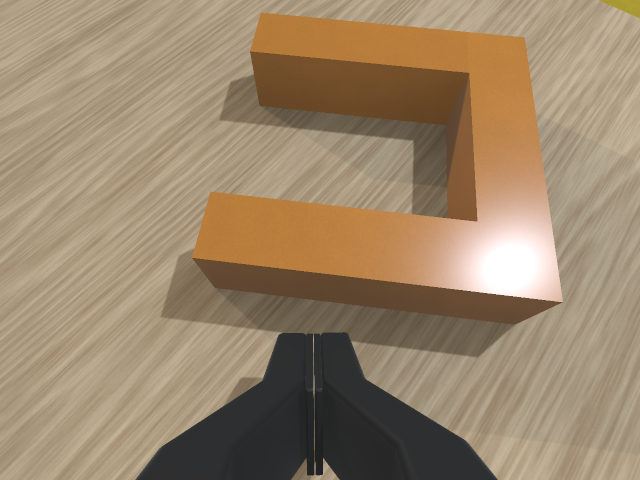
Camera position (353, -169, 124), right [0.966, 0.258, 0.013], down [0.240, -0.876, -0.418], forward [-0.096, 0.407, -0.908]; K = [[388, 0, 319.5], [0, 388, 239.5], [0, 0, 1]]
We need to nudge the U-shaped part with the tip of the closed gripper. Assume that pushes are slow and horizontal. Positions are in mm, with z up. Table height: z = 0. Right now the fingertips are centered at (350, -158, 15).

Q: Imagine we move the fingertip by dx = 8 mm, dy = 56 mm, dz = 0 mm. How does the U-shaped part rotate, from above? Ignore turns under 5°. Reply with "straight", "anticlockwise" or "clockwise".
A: straight
